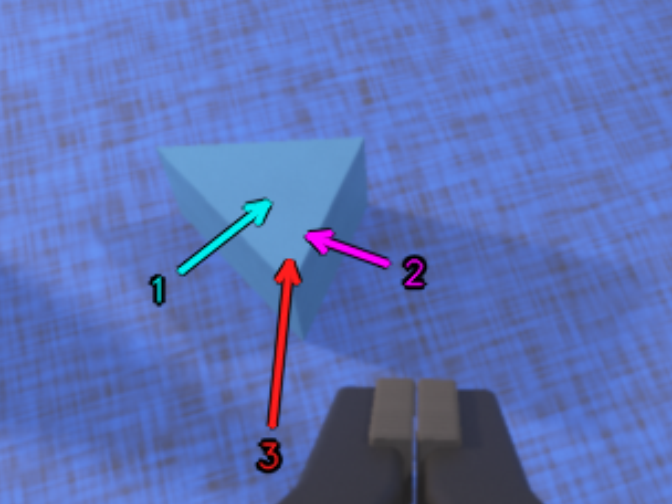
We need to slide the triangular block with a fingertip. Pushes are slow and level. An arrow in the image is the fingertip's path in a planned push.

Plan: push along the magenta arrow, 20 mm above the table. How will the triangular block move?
It slides along with almost no turn.
